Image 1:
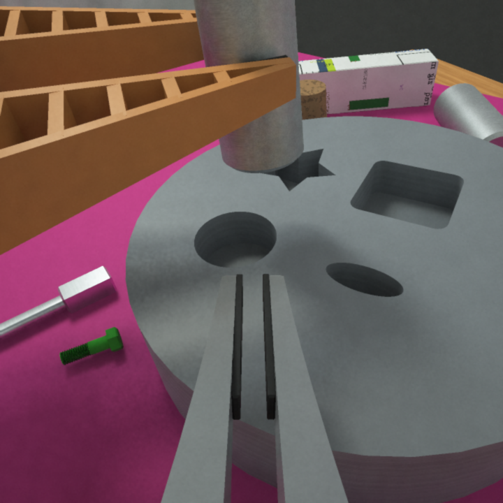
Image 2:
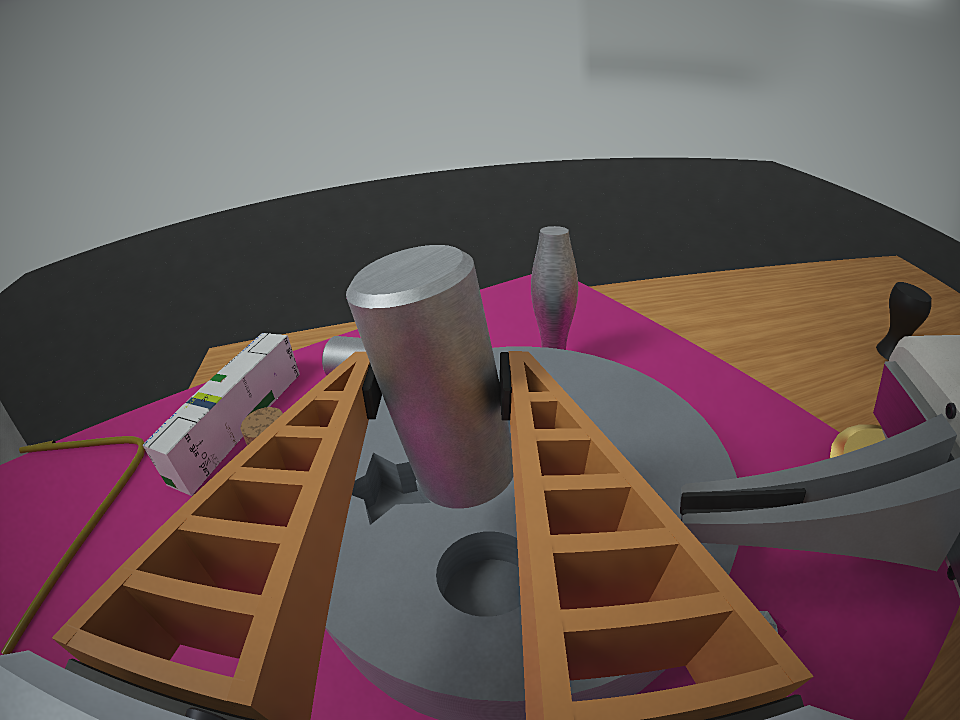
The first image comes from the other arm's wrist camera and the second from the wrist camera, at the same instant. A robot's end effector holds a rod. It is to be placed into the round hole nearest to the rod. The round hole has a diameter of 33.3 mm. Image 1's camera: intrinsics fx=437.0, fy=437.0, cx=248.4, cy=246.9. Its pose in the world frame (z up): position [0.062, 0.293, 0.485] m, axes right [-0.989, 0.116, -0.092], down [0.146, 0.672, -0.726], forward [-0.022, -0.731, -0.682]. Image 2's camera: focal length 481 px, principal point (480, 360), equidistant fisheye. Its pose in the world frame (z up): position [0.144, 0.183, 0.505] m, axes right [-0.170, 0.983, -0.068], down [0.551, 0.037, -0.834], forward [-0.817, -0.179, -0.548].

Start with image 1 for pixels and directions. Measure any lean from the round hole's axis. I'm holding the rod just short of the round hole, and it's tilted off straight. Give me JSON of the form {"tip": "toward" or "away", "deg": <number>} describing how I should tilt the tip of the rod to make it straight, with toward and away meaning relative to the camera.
{"tip": "away", "deg": 7}
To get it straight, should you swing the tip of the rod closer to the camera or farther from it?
farther
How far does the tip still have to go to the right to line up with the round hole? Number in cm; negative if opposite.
-1.4
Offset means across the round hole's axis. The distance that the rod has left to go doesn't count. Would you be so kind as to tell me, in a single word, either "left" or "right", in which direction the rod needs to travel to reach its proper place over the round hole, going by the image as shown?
left
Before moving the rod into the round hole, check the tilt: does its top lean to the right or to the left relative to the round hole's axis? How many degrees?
left, 2°
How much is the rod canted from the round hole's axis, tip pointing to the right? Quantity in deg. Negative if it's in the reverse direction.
2
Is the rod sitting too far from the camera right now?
Yes
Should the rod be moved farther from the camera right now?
No
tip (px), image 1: (263, 156)
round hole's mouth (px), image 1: (235, 237)
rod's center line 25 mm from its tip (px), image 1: (254, 86)
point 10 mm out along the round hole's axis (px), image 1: (232, 218)
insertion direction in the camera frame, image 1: [0.09, 0.73, 0.68]
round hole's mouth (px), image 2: (487, 571)
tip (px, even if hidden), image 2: (467, 473)
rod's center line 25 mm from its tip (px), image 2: (448, 411)
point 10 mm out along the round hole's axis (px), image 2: (485, 555)
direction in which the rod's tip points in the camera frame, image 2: [0.19, 0.82, 0.55]
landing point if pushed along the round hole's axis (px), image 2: (475, 534)
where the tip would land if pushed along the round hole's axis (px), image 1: (268, 222)
